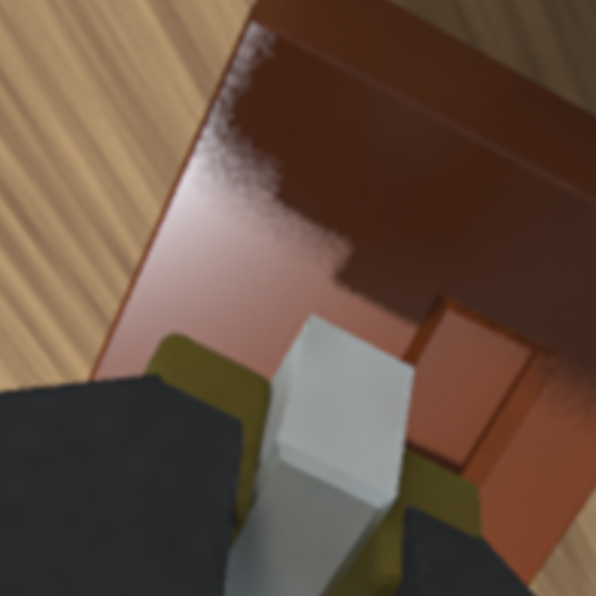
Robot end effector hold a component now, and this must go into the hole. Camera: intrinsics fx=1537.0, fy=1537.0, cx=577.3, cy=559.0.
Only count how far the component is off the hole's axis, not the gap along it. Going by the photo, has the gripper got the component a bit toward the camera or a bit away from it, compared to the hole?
A bit toward the camera, 11 mm.
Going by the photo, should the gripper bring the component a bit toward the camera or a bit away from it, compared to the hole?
A bit away from the camera, 11 mm.
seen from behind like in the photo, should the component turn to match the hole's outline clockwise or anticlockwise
anticlockwise
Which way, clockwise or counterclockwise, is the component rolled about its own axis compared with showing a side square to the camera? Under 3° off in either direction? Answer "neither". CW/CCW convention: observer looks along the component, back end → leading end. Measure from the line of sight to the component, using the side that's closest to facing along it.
Clockwise
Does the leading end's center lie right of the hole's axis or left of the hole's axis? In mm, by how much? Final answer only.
12 mm left
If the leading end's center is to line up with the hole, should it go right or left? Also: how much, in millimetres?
12 mm right
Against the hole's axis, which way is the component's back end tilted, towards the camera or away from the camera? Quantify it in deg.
0°
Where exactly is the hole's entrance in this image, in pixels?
(451, 410)
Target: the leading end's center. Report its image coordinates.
(316, 413)
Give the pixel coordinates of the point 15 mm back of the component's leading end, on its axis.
(293, 511)
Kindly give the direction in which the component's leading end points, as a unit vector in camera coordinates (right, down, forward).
[-0.02, -0.58, 0.81]
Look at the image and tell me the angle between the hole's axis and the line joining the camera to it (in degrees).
30
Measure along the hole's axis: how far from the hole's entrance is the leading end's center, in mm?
23 mm
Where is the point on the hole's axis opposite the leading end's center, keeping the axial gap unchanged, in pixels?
(439, 536)
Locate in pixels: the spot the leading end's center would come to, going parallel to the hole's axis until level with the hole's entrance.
(344, 296)
